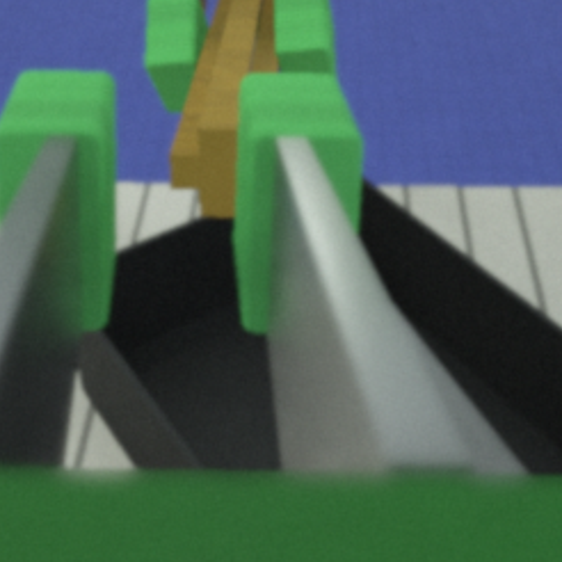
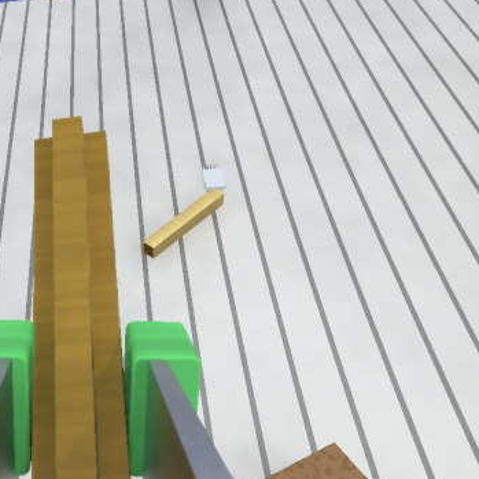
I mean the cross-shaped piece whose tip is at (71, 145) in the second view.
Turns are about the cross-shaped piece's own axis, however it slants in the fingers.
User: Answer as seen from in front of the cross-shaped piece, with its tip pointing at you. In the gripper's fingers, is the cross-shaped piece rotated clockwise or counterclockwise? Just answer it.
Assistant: Clockwise

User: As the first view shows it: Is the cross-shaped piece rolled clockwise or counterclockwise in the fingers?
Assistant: Clockwise

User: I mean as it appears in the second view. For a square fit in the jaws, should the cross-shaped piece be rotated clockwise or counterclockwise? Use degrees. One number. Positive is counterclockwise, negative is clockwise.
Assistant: -7.6
